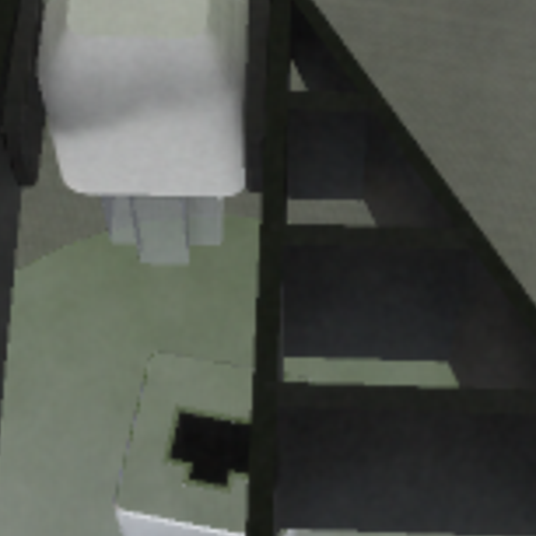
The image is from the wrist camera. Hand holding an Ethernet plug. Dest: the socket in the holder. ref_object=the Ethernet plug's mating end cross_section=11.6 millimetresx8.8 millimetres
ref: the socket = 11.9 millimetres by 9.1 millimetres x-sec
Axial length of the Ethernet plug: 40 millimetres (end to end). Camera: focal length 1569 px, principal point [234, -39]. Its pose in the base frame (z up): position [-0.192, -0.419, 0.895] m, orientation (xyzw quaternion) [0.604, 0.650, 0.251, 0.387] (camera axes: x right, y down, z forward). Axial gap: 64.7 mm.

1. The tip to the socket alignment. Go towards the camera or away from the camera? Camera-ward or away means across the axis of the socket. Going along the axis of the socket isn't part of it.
Towards
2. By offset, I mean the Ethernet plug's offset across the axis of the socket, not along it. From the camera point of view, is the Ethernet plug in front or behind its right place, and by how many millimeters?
Behind, 1.9 mm
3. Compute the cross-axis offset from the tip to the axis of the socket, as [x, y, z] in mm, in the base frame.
[0.0, 2.9, 1.0]
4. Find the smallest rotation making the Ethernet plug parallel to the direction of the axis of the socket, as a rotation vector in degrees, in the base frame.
[0, 0, 0]
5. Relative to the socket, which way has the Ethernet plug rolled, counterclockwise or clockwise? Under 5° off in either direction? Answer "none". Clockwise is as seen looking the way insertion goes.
Counterclockwise
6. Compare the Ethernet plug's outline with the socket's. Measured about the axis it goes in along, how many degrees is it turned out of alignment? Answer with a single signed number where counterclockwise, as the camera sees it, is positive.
+9 degrees
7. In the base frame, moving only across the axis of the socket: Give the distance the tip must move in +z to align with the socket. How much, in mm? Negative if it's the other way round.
1.0
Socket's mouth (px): [216, 443]
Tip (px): [168, 217]
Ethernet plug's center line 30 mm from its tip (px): [147, 64]
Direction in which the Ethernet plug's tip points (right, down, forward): [0.03, 0.59, 0.81]
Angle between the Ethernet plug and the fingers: 90°
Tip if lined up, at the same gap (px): [192, 230]
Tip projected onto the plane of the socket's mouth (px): [197, 431]
